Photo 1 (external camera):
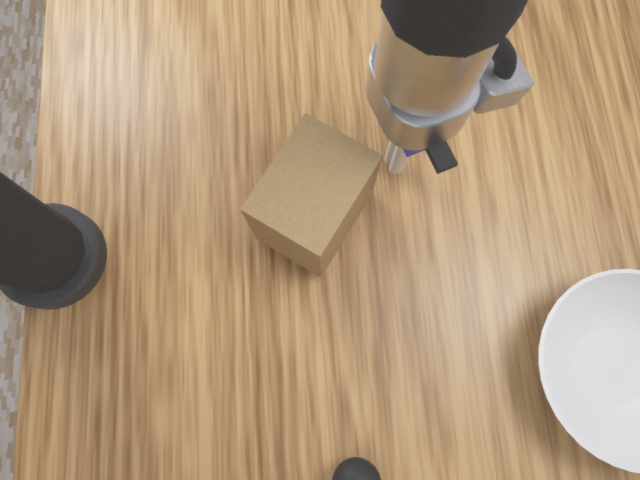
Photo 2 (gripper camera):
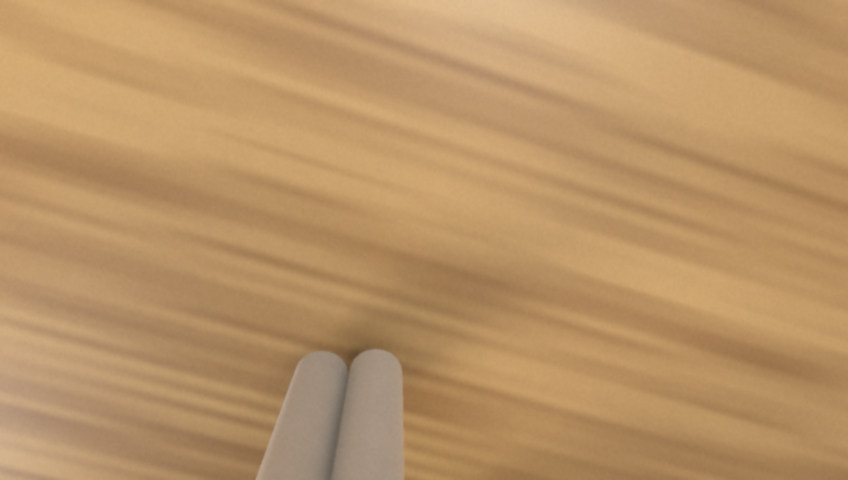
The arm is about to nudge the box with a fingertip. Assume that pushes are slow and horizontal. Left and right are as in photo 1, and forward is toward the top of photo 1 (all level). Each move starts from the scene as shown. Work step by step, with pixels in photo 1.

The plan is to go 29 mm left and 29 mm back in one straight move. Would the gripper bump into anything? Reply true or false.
Path of the gripper's tip: (393, 164) to (361, 195)
Height above the table: 5 mm to 5 mm
After 22 mm, a finger hits the box at (382, 155).
Answer: true

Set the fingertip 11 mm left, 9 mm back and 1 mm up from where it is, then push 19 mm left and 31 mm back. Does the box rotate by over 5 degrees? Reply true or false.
Center of mass: (313, 201)
Path: (381, 173) to (361, 205)
Looking along the push, its line passes 31 mm left of the center of mass.
Pushing on the left turns it clockwise.
Answer: true

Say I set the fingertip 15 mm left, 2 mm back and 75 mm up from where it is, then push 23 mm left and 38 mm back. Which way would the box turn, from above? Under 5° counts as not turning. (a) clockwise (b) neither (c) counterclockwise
Center of mass: (313, 201)
Path: (387, 128) to (357, 176)
Looking along the push, its line passes 24 mm left of the center of mass.
Pushing on the left turns it clockwise.
Answer: a

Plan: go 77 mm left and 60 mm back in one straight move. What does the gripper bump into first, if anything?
Path of the gripper's tip: (393, 164) to (307, 229)
Height above the table: 5 mm to 5 mm
After 22 mm, a finger hits the box at (382, 155).
Answer: The box

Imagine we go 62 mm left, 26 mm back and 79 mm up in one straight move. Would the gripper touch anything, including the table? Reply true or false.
Path of the gripper's tip: (393, 164) to (324, 155)
Height above the table: 5 mm to 84 mm
After 34 mm, a finger hits the box at (381, 154).
Answer: true
